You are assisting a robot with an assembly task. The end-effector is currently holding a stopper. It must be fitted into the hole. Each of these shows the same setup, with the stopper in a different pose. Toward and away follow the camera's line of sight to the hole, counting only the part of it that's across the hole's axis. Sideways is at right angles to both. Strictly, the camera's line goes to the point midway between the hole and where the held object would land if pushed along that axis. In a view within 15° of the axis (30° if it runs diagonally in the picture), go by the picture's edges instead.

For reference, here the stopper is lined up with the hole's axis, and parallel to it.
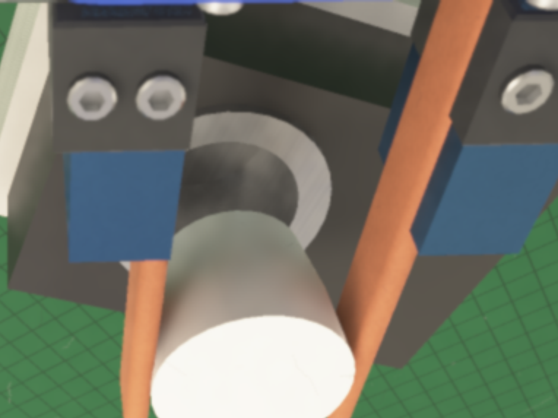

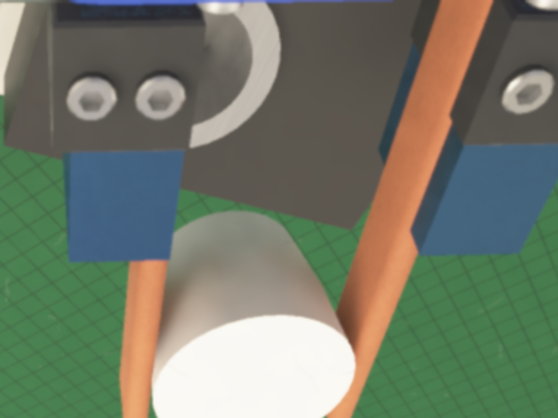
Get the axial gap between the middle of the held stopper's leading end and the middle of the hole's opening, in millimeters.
68.3 mm

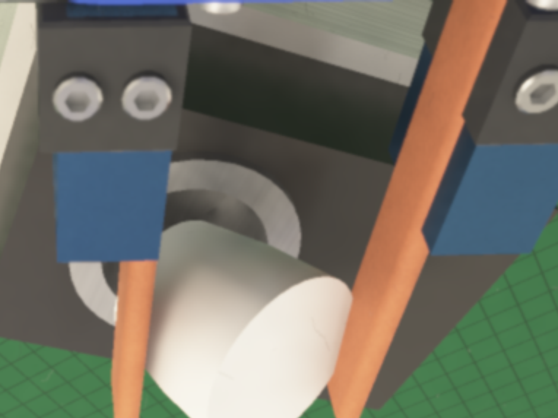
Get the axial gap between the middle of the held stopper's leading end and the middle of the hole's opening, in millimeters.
8.6 mm

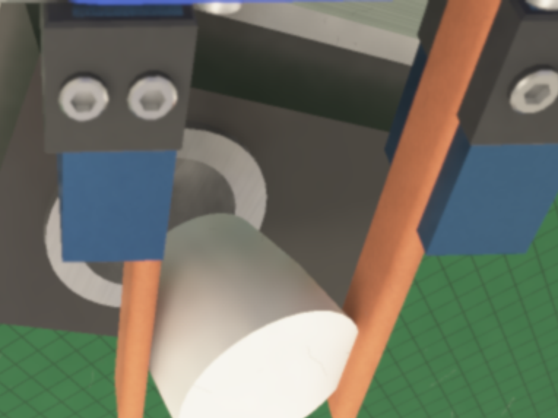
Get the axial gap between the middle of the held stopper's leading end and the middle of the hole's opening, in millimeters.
17.3 mm

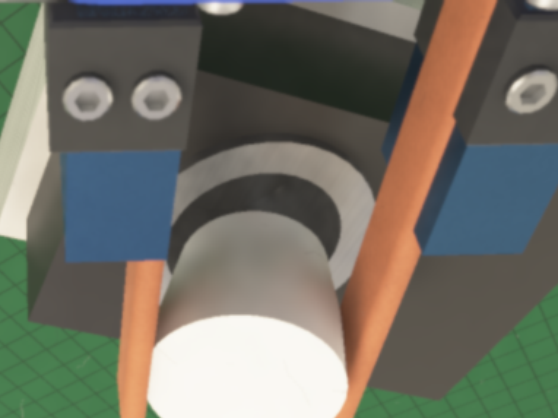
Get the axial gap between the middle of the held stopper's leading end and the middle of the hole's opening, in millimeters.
3.0 mm

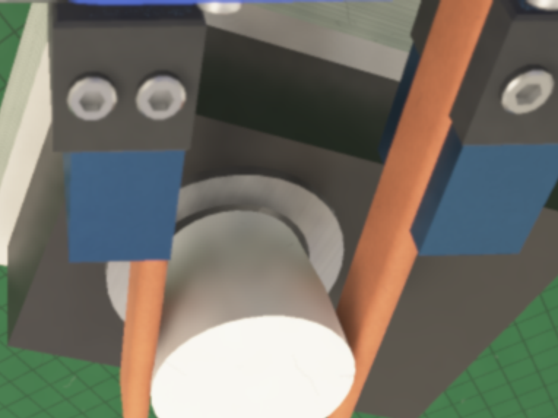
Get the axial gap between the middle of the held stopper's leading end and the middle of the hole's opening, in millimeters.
1.9 mm

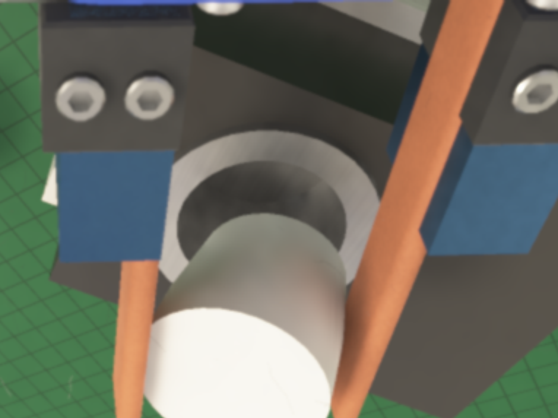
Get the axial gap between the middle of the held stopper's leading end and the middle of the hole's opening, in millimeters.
12.1 mm

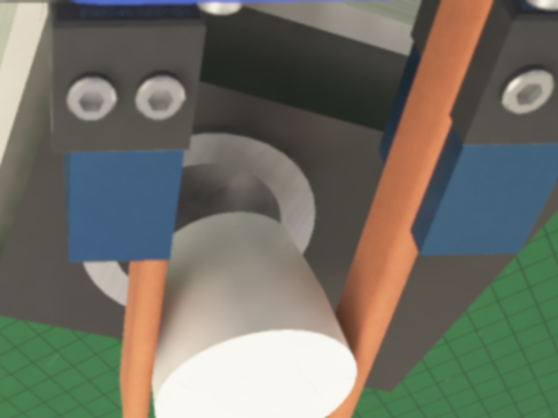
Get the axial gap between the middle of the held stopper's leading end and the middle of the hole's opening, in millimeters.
9.0 mm
